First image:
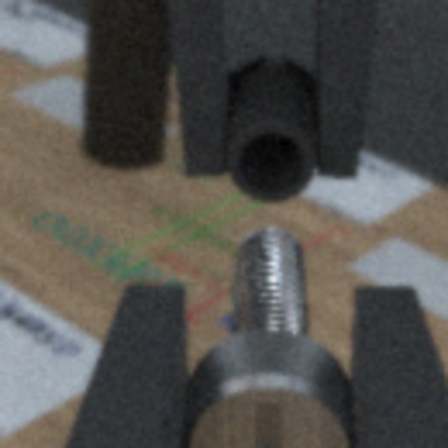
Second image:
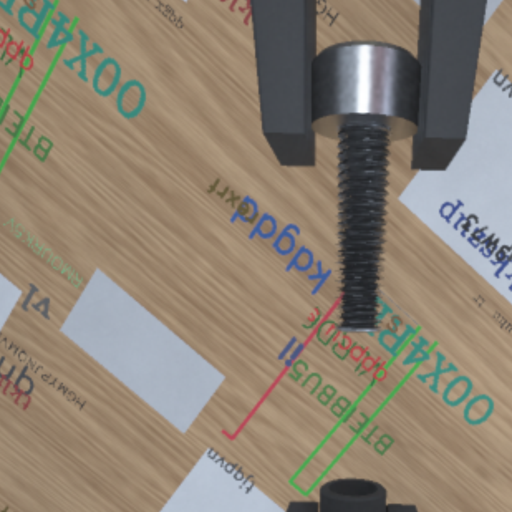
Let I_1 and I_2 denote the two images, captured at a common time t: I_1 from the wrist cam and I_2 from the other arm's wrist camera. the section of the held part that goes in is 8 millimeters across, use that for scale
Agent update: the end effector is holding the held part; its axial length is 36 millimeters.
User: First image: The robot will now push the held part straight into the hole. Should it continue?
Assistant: Yes. It's lined up and straight, so guide it straight in.
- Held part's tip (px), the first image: (270, 257)
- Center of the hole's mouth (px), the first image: (271, 163)
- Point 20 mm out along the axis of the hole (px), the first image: (271, 232)
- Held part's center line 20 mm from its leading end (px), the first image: (269, 354)
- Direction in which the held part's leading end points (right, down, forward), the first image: [0.01, -0.52, 0.86]
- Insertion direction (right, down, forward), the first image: [0.01, -0.52, 0.86]
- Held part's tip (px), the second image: (358, 331)
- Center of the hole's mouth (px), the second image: (353, 487)
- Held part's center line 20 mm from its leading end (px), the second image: (362, 189)
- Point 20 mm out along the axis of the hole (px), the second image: (356, 372)
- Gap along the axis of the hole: 26.5 mm
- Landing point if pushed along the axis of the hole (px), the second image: (353, 488)
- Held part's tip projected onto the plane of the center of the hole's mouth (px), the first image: (270, 161)

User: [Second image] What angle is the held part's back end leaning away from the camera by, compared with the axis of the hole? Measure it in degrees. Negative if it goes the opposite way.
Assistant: 0

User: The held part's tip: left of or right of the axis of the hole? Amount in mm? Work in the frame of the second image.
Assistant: Right, 0.1 mm
